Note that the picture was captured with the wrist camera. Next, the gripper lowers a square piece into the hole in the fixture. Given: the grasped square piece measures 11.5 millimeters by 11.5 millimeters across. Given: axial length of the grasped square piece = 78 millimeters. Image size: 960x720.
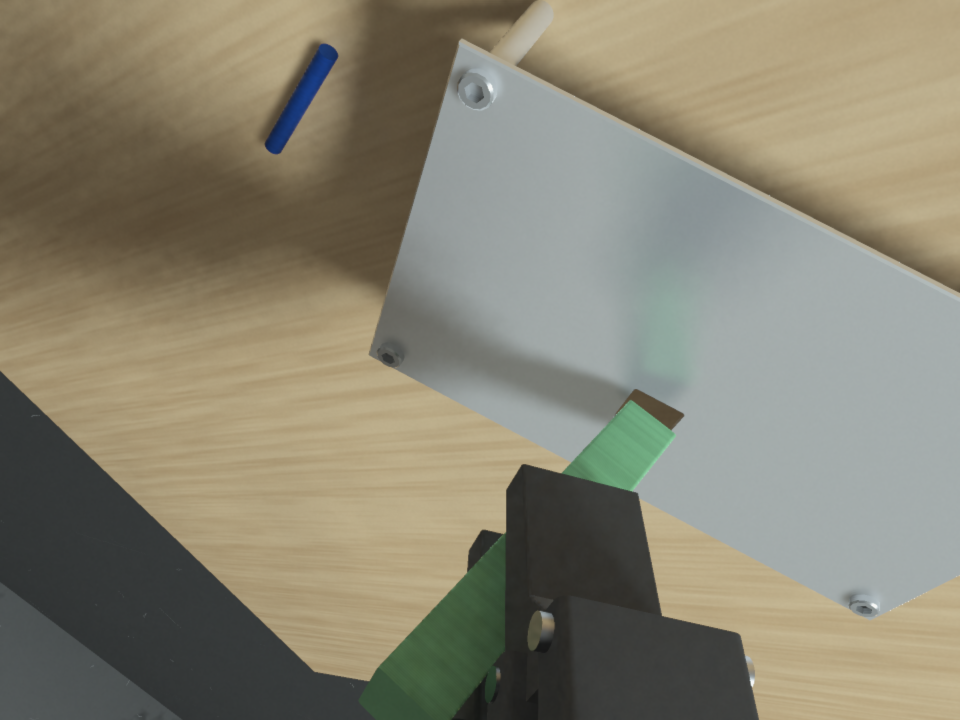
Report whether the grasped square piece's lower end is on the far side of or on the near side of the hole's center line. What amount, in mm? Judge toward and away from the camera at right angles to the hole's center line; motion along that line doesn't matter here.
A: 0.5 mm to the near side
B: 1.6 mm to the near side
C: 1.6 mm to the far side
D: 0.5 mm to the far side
B
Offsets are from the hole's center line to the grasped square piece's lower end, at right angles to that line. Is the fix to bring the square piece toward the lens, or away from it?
Away from the lens, 1.6 mm.
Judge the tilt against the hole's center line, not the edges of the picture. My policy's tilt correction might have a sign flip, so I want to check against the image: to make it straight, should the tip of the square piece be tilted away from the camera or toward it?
The tip should be tilted toward the camera.
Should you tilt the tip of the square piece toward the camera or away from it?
toward
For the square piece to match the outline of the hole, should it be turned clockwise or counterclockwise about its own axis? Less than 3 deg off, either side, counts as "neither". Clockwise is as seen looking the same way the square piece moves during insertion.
neither
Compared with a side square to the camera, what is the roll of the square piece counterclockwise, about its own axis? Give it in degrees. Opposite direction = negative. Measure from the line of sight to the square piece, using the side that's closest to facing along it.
3
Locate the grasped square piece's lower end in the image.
(640, 434)
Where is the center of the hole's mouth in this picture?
(647, 416)
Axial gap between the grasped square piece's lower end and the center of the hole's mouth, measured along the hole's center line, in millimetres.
6.8 mm
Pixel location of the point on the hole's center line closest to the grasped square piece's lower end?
(640, 439)
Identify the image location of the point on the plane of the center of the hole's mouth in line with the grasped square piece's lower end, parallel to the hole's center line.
(648, 411)
